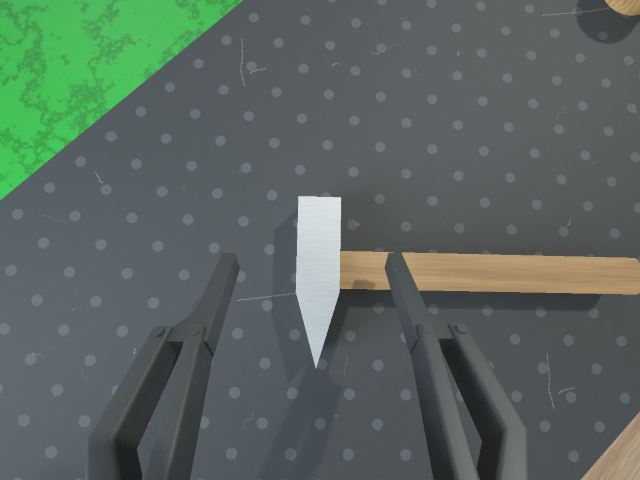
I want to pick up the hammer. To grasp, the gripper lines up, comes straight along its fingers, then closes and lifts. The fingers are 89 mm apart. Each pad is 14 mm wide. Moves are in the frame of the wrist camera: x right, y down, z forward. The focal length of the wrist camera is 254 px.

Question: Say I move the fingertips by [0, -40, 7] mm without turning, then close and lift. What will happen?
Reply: The fingers miss it, and close on air.

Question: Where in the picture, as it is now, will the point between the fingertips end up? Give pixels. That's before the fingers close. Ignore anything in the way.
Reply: [313, 196]

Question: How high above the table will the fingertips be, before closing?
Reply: 37 mm

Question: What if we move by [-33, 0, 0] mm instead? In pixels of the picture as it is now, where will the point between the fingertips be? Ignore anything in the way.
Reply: [257, 260]

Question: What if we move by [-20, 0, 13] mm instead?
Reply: [282, 259]

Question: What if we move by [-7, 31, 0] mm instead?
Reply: [300, 312]

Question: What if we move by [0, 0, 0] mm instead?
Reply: [312, 261]

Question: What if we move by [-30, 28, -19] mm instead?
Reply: [255, 316]

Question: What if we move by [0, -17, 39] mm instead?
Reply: [314, 234]

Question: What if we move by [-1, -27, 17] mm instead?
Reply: [311, 218]

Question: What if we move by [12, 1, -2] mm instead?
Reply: [332, 262]
